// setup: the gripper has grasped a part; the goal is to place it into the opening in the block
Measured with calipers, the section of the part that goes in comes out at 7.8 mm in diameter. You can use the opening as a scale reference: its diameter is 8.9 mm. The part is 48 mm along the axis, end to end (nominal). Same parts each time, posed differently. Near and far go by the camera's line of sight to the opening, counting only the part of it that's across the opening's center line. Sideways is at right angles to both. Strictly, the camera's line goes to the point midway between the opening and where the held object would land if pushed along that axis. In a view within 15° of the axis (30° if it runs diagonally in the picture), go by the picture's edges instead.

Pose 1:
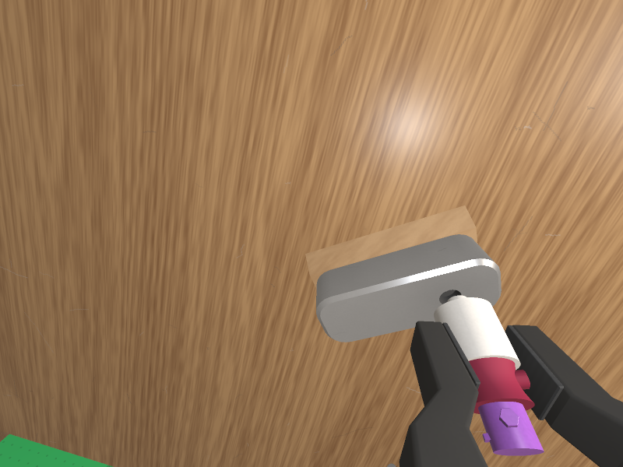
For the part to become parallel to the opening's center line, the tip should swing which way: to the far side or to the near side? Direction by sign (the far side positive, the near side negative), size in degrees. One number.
10

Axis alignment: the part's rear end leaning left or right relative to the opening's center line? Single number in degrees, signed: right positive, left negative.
-9

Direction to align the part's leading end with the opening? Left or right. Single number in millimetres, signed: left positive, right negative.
2

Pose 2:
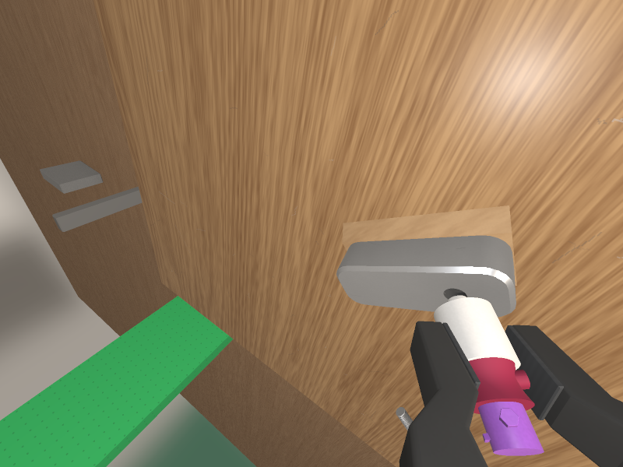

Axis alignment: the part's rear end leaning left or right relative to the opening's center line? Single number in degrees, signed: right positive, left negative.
23

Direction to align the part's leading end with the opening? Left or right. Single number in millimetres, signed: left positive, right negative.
1

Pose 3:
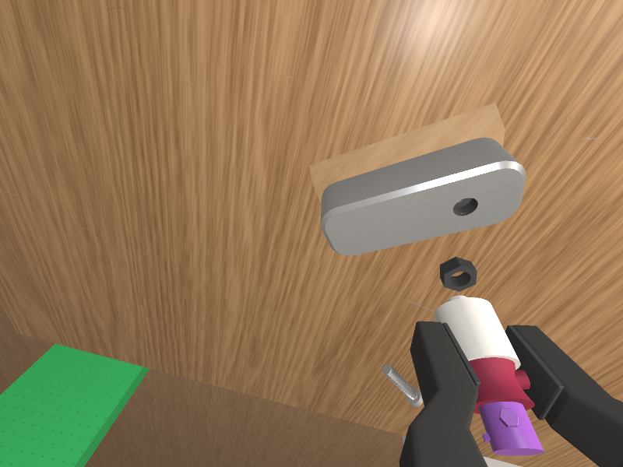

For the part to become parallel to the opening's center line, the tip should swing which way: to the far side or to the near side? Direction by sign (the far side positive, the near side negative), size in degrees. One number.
0

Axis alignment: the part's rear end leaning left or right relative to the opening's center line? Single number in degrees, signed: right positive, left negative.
0

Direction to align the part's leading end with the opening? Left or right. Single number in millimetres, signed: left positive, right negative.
-18

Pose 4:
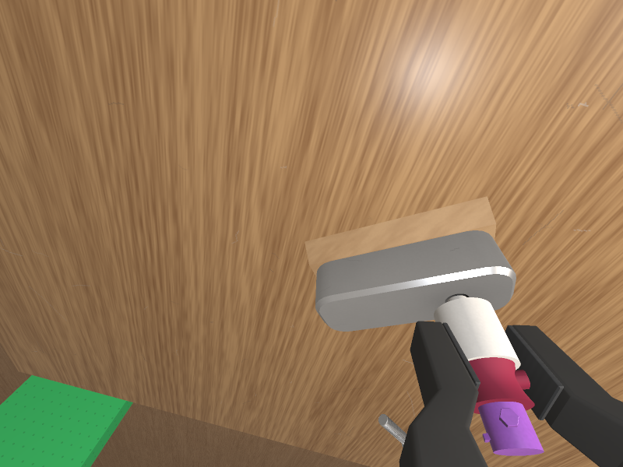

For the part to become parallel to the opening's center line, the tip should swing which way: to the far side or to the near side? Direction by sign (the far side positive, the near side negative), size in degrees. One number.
0

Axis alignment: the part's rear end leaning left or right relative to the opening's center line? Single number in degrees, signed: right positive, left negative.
0

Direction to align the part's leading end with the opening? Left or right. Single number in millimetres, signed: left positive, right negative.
0

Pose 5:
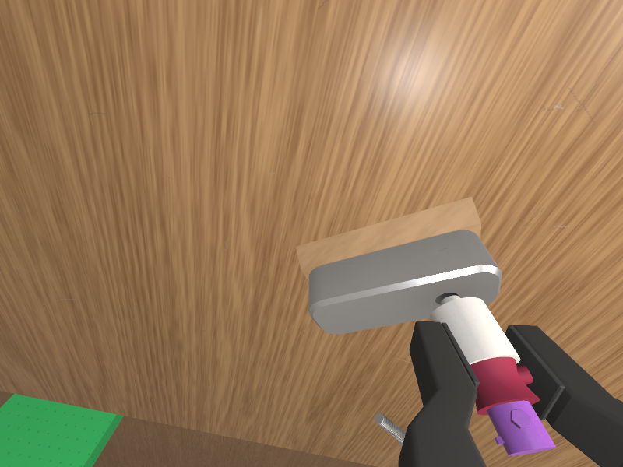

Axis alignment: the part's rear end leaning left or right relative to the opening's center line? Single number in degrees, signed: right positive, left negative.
4

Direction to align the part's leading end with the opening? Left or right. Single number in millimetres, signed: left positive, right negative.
1

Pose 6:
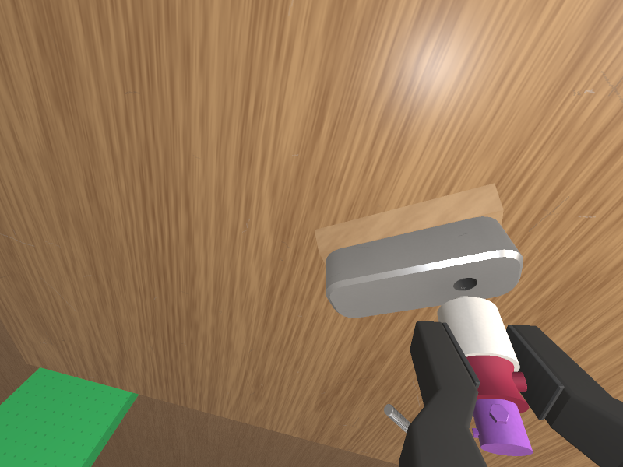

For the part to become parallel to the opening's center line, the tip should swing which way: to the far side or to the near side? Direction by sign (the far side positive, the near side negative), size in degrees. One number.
-5

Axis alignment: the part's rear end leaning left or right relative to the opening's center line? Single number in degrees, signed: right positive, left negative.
-5

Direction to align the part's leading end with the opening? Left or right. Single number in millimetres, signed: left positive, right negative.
-3

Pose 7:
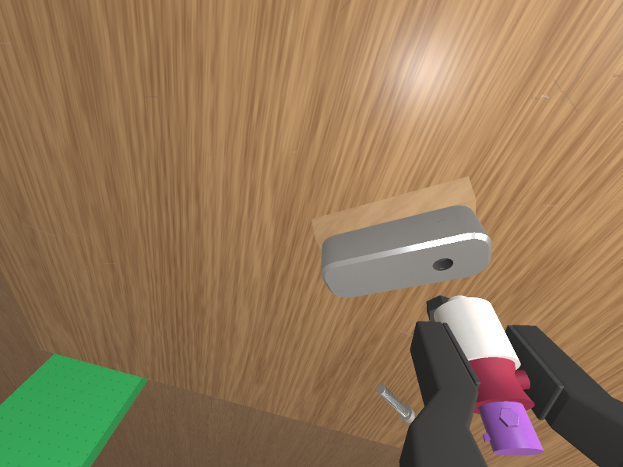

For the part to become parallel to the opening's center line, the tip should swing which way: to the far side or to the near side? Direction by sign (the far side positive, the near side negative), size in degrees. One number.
0

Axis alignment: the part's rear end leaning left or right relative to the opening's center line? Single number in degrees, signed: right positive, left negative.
0

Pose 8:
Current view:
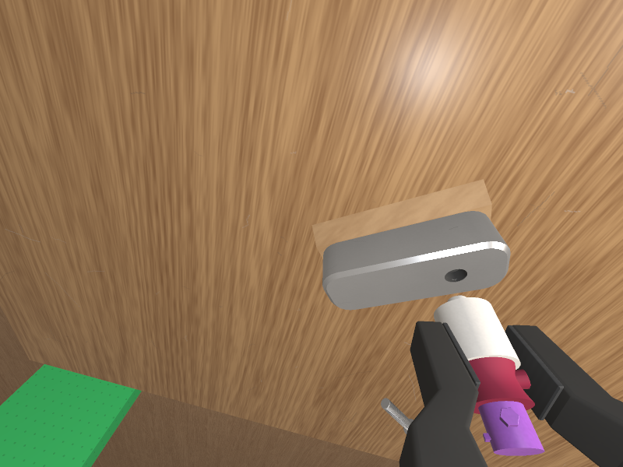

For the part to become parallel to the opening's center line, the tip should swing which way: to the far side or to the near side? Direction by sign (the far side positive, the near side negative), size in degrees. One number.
0

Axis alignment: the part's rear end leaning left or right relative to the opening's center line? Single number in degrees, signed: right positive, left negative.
0

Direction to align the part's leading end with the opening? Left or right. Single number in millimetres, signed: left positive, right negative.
-3
